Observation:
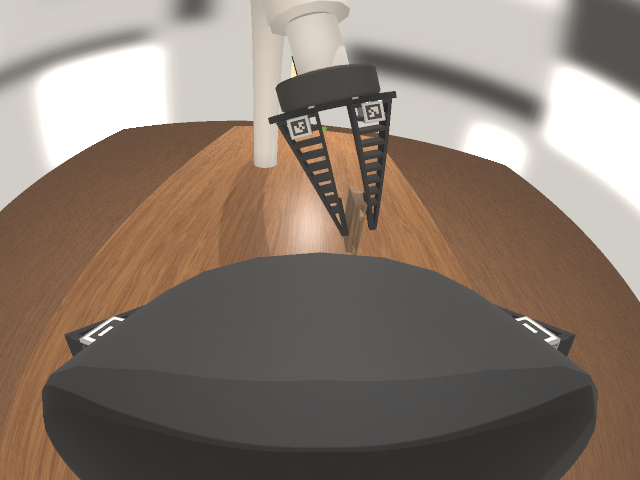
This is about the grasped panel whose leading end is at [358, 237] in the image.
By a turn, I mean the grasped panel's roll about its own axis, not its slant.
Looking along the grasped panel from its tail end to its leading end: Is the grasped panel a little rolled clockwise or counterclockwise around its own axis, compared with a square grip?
counterclockwise
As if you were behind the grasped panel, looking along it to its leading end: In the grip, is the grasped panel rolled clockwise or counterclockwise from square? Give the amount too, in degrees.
19.4 deg counterclockwise
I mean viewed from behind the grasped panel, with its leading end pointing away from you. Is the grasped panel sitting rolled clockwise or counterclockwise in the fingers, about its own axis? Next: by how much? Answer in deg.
19.4 deg counterclockwise
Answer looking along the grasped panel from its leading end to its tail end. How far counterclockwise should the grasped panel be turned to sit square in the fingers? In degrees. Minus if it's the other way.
19.4
